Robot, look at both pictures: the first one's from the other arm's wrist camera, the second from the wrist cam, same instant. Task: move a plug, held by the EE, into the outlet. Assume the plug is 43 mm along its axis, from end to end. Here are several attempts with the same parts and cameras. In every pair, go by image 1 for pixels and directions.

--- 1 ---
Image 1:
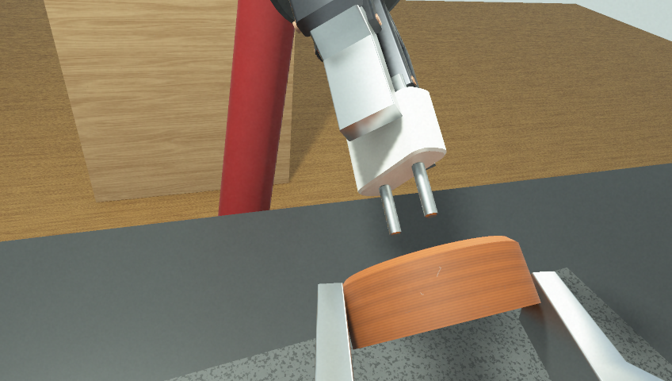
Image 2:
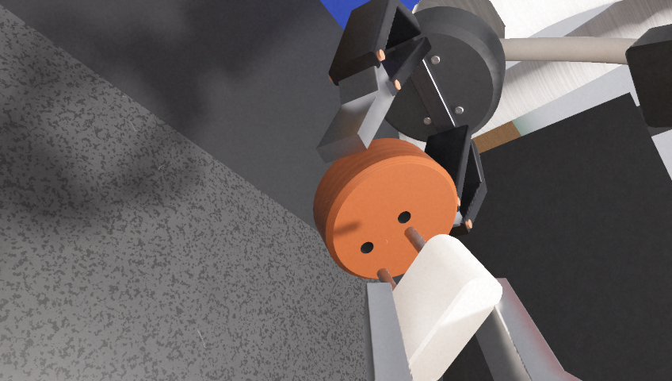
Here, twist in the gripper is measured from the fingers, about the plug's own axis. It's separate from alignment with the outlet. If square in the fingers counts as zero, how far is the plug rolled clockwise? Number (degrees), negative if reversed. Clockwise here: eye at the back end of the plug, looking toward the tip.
+31.2

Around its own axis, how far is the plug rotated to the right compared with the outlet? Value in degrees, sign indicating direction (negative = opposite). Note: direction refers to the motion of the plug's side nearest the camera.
+22.0

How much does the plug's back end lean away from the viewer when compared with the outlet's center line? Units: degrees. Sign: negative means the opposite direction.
+1.7

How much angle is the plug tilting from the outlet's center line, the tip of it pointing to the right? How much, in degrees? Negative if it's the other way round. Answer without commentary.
-2.4
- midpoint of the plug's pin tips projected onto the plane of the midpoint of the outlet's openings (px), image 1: [424, 265]

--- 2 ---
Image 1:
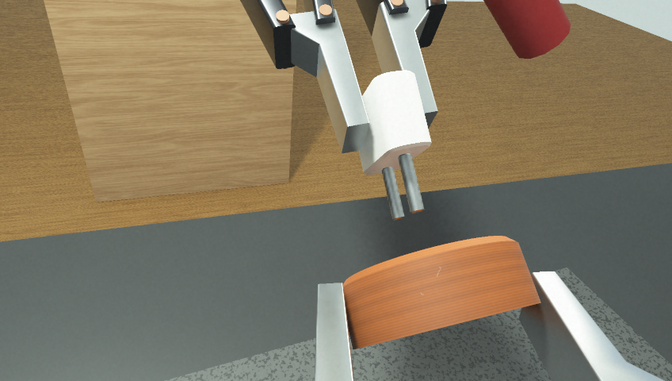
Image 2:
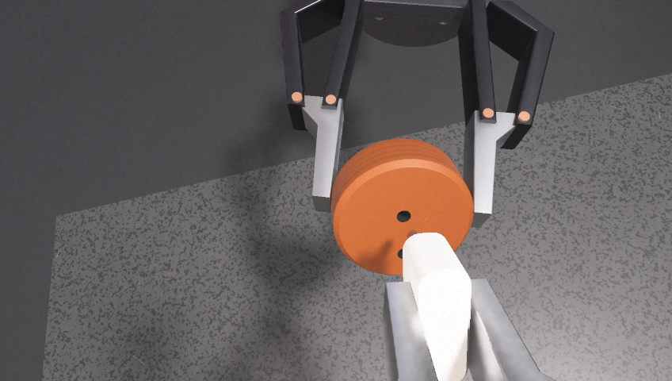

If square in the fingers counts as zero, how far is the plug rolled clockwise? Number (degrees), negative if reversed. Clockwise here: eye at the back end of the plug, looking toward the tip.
-3.6

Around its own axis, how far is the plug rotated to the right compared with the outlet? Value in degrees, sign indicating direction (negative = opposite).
-1.6

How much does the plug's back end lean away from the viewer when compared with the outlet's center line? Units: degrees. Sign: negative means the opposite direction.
-10.6

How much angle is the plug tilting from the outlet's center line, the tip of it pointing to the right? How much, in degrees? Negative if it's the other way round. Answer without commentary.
-3.6
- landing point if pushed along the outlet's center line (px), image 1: [422, 264]

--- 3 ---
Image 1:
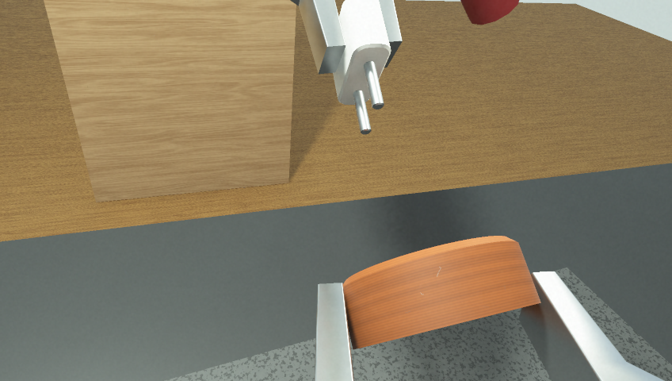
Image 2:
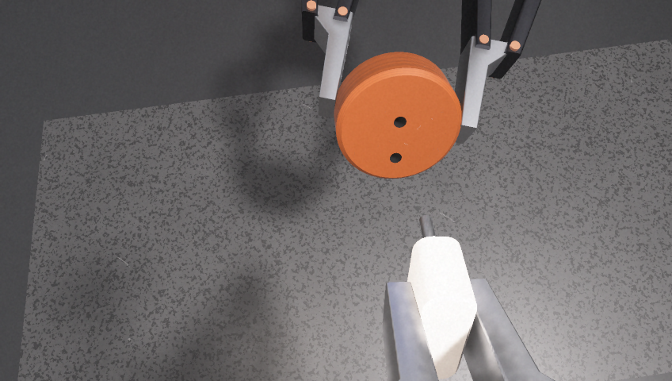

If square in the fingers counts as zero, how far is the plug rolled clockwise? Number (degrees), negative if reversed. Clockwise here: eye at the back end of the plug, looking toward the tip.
0.0

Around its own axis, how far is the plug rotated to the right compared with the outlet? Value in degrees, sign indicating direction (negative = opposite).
+0.7

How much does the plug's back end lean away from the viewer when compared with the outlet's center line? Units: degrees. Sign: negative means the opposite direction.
+1.9

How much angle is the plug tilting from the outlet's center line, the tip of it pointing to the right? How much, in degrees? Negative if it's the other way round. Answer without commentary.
-3.7
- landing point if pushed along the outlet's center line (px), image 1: [415, 269]

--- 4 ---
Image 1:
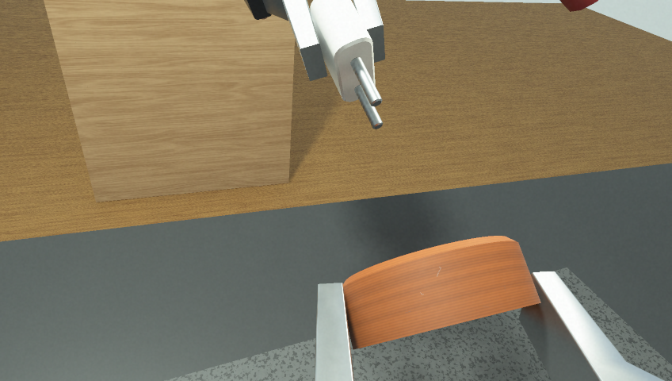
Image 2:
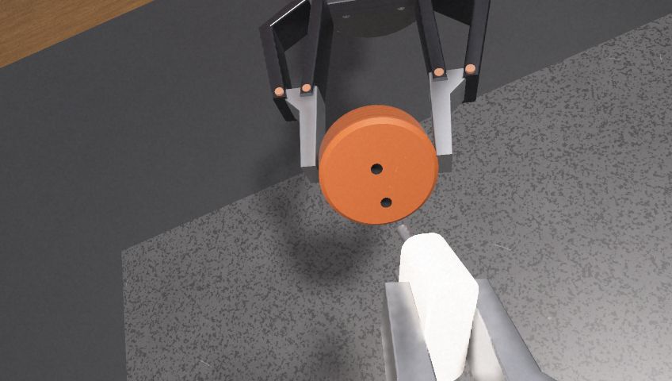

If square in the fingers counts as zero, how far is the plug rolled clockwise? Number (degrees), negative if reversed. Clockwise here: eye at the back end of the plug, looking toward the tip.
0.0

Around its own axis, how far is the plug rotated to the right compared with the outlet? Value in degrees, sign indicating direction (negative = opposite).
-16.8

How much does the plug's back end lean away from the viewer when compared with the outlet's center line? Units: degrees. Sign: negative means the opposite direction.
-2.0

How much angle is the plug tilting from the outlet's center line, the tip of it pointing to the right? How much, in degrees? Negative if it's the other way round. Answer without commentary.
+9.0
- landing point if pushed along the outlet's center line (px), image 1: [422, 264]
